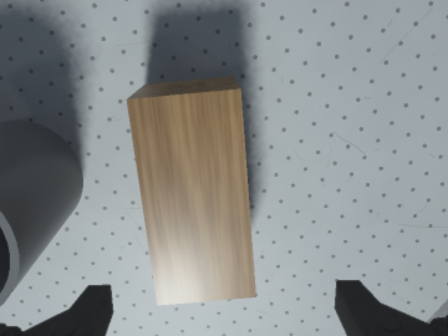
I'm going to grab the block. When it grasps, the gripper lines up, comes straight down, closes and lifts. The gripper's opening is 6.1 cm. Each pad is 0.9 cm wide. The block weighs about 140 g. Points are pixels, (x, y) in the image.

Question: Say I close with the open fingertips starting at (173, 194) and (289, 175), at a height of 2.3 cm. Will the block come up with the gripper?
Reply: No.
